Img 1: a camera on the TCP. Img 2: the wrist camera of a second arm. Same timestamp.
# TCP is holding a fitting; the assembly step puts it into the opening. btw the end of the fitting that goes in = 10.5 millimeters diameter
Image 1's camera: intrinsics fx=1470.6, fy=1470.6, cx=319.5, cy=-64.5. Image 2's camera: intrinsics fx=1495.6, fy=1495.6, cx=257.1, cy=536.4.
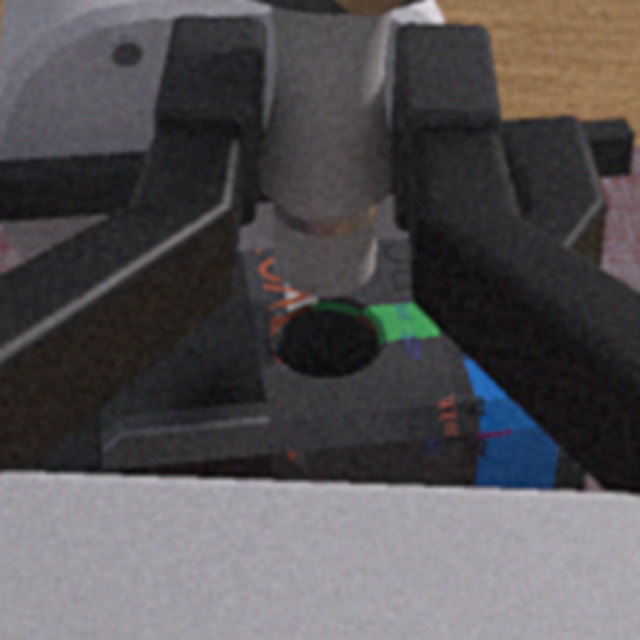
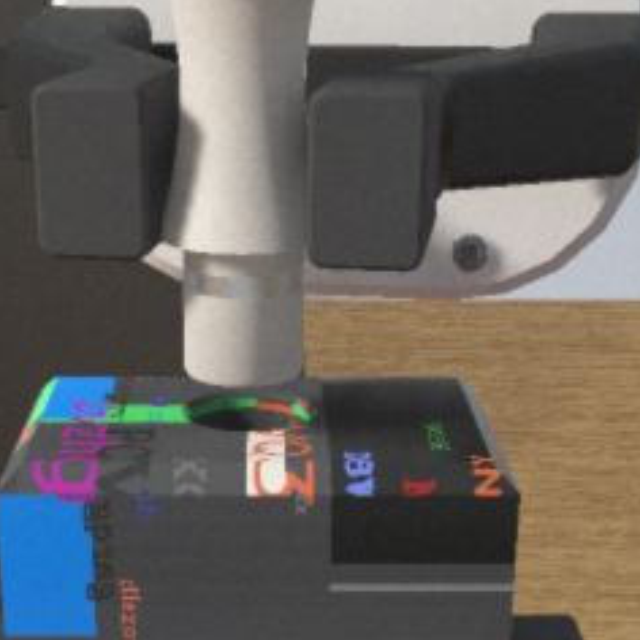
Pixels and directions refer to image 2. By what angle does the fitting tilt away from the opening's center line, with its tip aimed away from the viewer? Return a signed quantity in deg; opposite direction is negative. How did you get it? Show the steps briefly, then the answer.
If it were straight, the fitting would be seen about 73° from end-on
It's seen about 73° from end-on
Its back end leans 73 - 73 = 0°
Answer: 0

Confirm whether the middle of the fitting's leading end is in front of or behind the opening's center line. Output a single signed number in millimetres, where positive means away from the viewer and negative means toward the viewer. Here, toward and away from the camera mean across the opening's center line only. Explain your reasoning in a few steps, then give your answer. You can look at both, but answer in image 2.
Image 2: tip at [243, 370], opening at [248, 410]
Image 1: tip at [323, 264], opening at [325, 334]
Let g be the gap along the axis, d the offset away from image 2's camera, and s the offset to the right in image 2
s ≈ -0.4 mm
In image 2 it looks 3.5 mm out along the axis: 0.95 g + 0.31 d = 3.5
In image 1 it looks 6.9 mm out along the axis: 0.74 g - 0.66 d - 0.12 s = 6.9
Solving: g = 5.2 mm, d = -4.6 mm
Answer: -4.6
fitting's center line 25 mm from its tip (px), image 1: [330, 57]
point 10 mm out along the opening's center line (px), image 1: [327, 256]
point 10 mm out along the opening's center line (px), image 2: [248, 304]
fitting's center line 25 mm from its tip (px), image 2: [242, 75]
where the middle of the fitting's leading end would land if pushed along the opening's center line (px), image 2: [244, 426]
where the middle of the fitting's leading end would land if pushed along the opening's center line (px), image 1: [322, 303]

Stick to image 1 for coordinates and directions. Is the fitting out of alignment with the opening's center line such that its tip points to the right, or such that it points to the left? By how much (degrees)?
0°
